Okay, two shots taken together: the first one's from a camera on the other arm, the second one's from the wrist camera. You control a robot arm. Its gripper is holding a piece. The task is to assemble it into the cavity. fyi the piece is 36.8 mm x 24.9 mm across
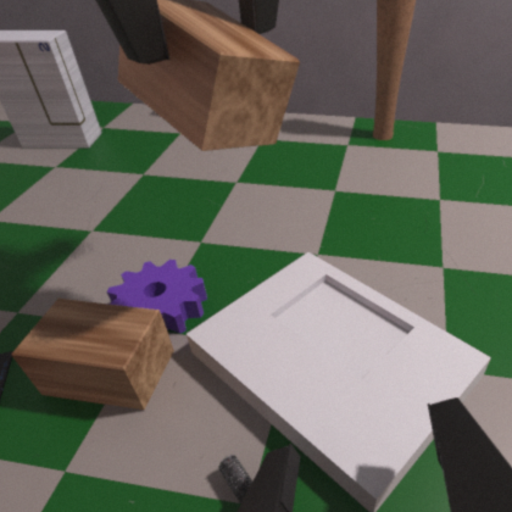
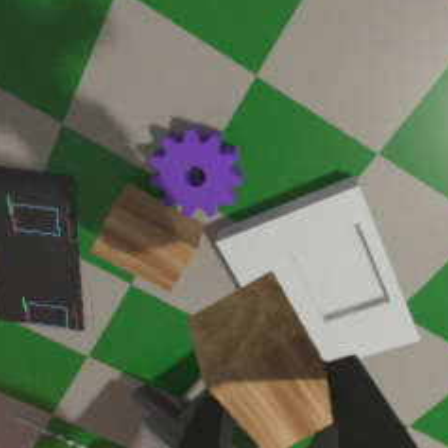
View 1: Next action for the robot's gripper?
Swing the piece's rear end 20 degrees left, pivoting on its leading end. Shift the piece 39.0 mm right and 16.2 mm towards the camera. Then push it straight in.
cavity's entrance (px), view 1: (341, 320)
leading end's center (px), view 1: (197, 114)
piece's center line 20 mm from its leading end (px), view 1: (211, 35)
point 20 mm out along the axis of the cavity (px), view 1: (343, 279)
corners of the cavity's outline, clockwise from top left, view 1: (270, 314), (326, 274), (415, 327), (361, 380)
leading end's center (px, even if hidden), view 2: (257, 334)
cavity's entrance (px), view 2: (340, 275)
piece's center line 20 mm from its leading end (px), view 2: (282, 392)
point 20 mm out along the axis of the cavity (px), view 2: (346, 304)
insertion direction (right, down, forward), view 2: [0.08, -0.49, 0.87]
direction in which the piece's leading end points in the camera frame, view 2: [-0.26, -0.52, 0.81]
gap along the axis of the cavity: 69.5 mm
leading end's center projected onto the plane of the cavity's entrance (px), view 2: (263, 219)
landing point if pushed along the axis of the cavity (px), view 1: (233, 298)

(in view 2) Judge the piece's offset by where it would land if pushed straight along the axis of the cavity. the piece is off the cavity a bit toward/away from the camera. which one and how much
toward, 30.5 mm

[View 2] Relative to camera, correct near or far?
Far
